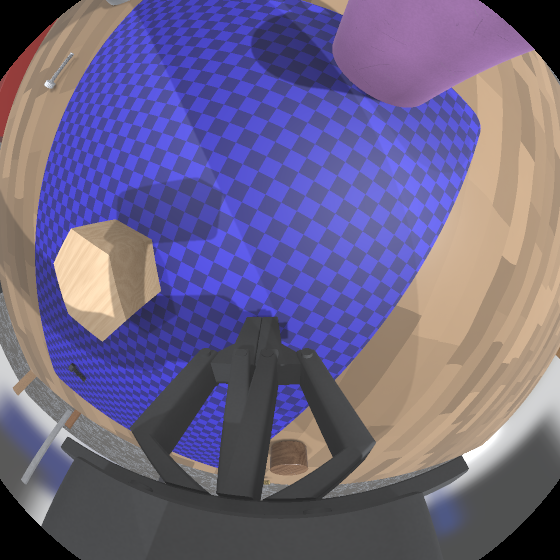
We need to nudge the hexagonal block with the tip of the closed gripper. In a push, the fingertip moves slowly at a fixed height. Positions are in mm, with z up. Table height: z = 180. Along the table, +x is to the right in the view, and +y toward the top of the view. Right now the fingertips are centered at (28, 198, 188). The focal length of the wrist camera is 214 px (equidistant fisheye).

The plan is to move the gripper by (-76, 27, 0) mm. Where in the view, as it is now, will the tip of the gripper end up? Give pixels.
(134, 278)

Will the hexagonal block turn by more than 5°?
No.

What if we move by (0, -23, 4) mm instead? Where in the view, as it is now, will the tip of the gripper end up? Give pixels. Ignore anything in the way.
(263, 363)
